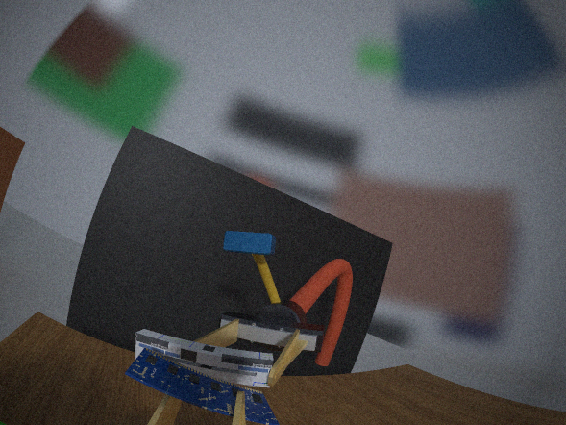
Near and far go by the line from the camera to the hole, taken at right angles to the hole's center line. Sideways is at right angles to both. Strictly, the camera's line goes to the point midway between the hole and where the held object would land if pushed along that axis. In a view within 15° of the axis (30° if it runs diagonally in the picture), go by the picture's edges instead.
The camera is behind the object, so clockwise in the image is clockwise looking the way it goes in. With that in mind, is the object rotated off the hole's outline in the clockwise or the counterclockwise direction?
It's rotated off in the clockwise direction.
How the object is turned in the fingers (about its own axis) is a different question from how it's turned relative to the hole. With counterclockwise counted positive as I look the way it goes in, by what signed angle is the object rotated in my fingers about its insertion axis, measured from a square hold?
-25°
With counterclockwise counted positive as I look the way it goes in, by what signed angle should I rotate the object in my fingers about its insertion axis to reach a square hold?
25°
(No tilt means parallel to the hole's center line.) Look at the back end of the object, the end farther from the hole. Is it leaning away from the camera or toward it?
Toward it
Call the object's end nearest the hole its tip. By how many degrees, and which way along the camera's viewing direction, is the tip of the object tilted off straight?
6° away from the camera
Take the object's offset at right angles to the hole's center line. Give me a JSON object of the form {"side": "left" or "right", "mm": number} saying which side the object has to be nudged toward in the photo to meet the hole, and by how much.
{"side": "left", "mm": 7.6}
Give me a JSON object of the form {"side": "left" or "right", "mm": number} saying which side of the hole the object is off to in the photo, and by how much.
{"side": "right", "mm": 7.6}
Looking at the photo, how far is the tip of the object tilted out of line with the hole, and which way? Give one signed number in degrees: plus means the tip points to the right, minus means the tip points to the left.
-10°
